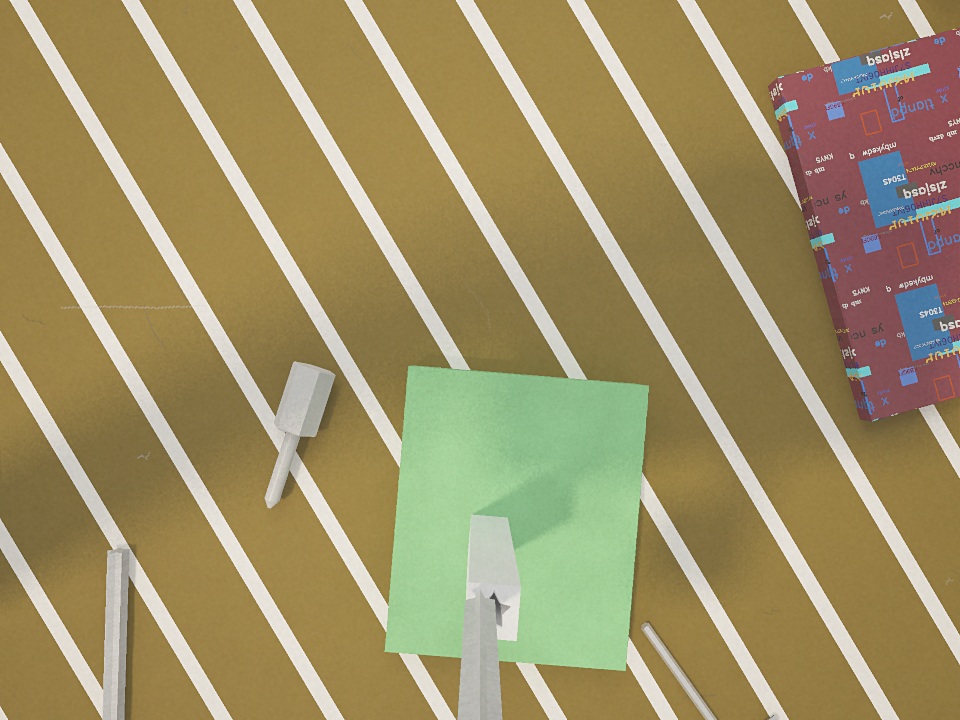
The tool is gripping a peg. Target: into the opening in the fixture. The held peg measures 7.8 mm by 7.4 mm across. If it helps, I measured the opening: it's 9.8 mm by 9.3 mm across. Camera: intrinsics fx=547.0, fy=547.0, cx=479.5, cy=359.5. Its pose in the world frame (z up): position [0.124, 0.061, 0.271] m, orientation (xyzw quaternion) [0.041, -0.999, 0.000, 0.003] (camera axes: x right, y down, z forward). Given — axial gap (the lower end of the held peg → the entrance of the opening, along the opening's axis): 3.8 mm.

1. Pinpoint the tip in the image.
(480, 604)
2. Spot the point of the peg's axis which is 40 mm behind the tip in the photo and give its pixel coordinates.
(480, 700)
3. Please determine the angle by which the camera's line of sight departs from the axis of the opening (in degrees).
25 deg
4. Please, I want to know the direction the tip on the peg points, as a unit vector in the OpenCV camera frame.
[0.00, 0.00, 1.00]
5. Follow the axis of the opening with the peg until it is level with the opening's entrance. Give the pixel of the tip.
(479, 598)
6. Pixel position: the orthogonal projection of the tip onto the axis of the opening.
(492, 618)
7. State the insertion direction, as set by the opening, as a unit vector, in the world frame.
[0.00, 0.00, -1.00]
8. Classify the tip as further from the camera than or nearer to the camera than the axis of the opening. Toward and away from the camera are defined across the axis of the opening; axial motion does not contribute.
nearer
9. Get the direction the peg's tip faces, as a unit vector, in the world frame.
[-0.01, 0.00, -1.00]
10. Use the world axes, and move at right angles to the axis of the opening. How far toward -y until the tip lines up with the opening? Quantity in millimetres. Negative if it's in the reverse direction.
-3.3
